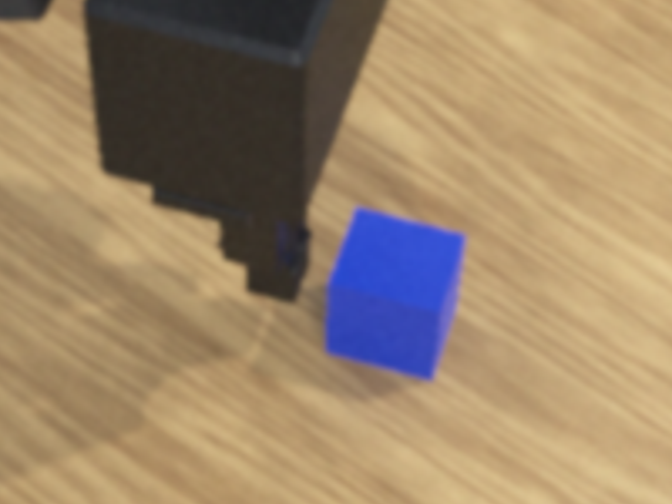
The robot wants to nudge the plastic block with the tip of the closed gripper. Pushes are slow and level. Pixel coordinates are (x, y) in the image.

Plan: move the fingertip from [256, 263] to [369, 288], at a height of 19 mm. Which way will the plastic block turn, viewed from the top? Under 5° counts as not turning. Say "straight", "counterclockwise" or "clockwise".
straight
